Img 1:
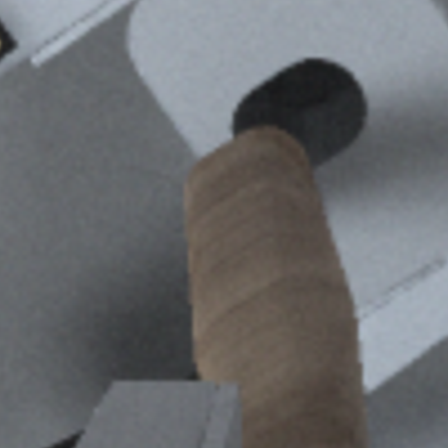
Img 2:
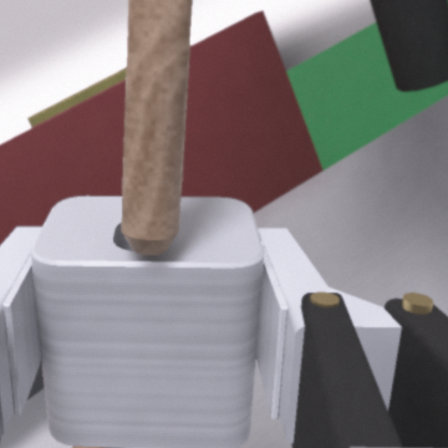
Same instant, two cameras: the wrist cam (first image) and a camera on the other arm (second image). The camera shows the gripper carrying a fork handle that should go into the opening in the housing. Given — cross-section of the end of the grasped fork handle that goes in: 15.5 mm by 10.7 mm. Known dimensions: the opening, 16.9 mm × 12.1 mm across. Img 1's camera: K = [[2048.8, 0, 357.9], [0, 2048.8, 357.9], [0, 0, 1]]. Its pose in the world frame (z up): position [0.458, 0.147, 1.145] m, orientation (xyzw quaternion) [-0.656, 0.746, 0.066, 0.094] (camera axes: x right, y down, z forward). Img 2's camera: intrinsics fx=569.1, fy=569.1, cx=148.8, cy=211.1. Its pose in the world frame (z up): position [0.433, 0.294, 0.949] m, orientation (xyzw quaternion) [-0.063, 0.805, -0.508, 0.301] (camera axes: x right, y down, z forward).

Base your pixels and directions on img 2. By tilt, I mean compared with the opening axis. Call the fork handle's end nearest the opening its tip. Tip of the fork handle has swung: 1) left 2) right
1

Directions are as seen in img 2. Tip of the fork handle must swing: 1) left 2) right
2

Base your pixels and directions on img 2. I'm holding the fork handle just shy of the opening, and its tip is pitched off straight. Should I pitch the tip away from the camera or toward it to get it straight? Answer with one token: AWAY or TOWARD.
AWAY

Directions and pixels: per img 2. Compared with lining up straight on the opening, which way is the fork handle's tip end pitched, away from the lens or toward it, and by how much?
Toward the lens, 7°

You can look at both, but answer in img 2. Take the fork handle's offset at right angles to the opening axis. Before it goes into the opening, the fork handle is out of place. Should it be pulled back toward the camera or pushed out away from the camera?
Pushed out

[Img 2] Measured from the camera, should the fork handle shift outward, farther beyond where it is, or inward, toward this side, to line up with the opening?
Outward

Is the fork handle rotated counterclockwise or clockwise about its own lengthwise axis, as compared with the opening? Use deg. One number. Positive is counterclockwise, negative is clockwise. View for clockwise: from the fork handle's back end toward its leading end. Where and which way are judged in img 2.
-2

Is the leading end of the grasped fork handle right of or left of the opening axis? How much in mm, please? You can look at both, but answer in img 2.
right, 1.3 mm

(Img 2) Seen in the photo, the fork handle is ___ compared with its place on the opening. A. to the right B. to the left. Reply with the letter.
A
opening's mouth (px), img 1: (299, 119)
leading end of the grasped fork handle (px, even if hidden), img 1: (245, 174)
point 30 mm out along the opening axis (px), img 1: (281, 188)
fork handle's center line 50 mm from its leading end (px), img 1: (268, 297)
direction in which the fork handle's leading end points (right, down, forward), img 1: [-0.10, -0.32, 0.94]
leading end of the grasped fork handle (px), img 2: (149, 246)
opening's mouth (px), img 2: (143, 233)
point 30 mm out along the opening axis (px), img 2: (140, 88)
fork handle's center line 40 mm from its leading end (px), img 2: (159, 29)
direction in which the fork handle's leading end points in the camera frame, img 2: [-0.04, 0.96, 0.27]
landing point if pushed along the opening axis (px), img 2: (150, 253)
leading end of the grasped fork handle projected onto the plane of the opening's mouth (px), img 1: (246, 171)
